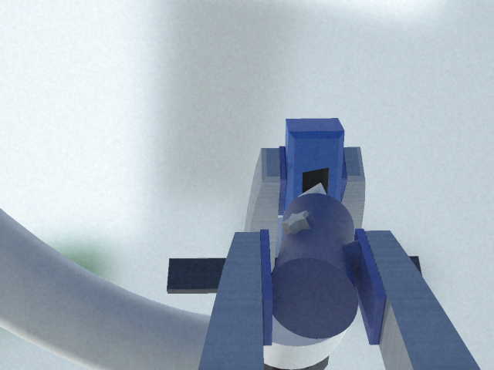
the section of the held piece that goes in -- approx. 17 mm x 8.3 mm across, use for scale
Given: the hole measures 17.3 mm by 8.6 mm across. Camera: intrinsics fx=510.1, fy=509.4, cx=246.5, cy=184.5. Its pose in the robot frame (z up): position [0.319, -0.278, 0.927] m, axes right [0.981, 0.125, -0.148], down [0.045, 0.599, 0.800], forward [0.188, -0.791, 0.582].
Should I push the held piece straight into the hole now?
No. Swing the held piece's tail end 9 degrees right and 4 degrees to the far side, pivoting on its tip. Turn it 26 degrees clockwise, as seen from its tail end. Then push it straight in.
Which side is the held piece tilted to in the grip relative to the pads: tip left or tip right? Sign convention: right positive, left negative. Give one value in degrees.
9
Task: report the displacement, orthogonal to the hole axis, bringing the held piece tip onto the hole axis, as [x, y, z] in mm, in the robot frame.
[0.0, 0.0, 0.0]
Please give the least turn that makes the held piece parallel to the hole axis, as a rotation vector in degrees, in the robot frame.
[0, -2, -9]
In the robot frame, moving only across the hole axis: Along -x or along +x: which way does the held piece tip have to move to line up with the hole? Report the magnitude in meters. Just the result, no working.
0.0000 m
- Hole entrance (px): [314, 191]
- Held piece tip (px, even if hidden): [319, 209]
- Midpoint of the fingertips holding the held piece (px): [310, 250]
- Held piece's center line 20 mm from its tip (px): [316, 240]
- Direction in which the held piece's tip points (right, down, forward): [0.17, -0.39, 0.91]
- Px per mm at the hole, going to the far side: 2.7
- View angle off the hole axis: 26 degrees
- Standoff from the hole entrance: 0.0133 m
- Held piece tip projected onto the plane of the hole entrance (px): [314, 191]
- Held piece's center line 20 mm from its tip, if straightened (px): [328, 241]
